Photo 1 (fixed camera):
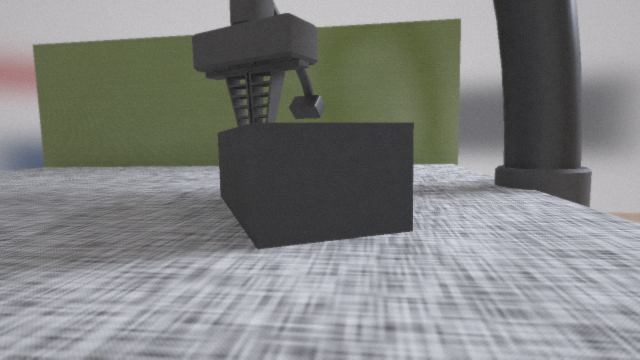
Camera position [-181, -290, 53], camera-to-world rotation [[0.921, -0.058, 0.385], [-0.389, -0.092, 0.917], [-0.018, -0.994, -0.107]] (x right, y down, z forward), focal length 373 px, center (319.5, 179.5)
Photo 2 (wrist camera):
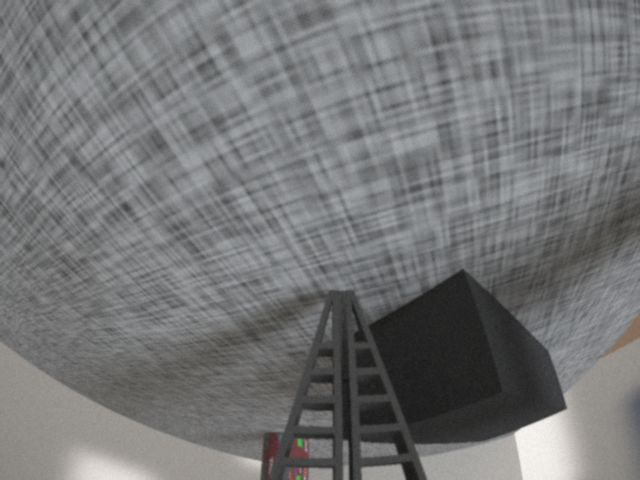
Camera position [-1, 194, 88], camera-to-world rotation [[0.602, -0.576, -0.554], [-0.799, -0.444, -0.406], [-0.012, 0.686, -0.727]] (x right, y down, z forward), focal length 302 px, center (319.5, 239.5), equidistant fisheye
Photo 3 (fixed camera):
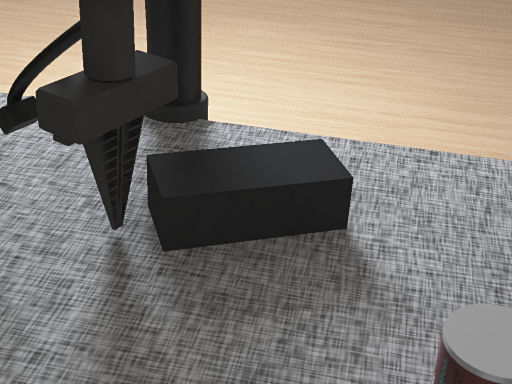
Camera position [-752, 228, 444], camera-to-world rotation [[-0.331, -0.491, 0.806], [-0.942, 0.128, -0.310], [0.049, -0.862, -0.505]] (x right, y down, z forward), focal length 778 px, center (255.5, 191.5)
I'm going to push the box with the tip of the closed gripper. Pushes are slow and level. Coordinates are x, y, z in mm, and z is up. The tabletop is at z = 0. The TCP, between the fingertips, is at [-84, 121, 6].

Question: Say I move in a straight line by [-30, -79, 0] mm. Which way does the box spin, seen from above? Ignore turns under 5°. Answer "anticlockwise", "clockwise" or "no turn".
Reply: anticlockwise

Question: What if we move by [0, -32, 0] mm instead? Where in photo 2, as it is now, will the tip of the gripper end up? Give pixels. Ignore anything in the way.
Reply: [389, 315]
